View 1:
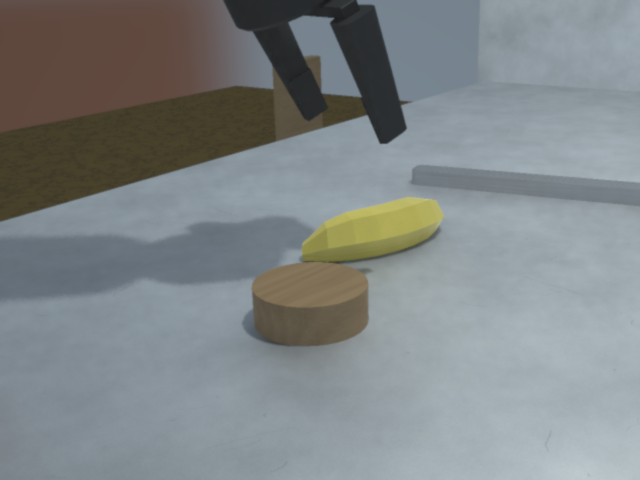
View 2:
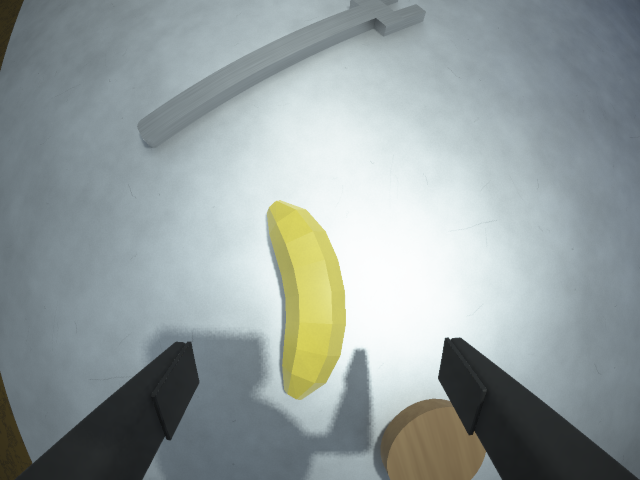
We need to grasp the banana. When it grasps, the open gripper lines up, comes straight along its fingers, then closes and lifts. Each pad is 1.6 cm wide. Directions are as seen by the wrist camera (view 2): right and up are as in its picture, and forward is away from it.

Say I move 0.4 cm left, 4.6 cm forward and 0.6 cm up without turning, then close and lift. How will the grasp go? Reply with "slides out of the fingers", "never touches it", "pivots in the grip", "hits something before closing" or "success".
never touches it

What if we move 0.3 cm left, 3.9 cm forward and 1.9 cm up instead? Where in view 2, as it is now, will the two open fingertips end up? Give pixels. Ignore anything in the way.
[218, 287] and [403, 285]

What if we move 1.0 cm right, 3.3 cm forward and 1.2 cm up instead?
[246, 308] and [437, 303]
